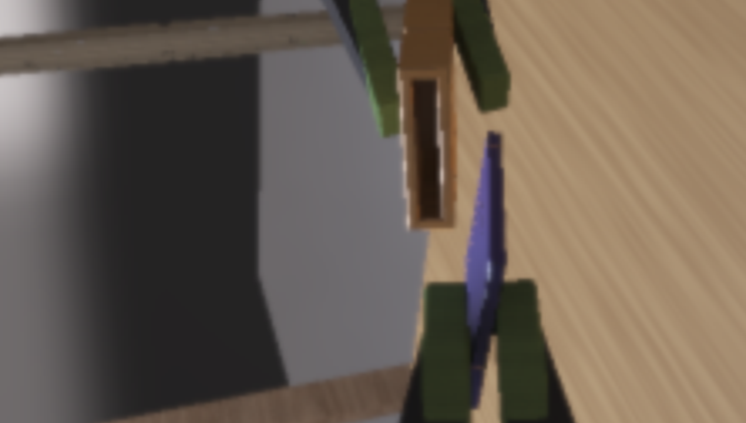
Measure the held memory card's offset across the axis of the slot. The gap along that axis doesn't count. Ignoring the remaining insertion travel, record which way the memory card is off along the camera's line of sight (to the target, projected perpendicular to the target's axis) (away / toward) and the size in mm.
Away, 3.7 mm
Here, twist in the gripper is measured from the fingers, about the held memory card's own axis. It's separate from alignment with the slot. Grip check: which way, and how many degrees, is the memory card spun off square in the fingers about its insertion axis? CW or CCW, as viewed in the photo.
CW 10°
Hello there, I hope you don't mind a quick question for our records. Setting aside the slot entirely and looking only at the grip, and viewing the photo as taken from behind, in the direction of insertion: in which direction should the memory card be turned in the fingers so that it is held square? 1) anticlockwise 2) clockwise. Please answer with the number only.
1
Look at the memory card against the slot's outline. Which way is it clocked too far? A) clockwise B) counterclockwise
A
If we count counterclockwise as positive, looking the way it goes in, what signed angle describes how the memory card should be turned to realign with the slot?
9°
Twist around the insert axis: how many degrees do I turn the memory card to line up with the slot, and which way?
9°, counterclockwise
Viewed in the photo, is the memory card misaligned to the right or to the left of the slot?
Right
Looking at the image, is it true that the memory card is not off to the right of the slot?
No
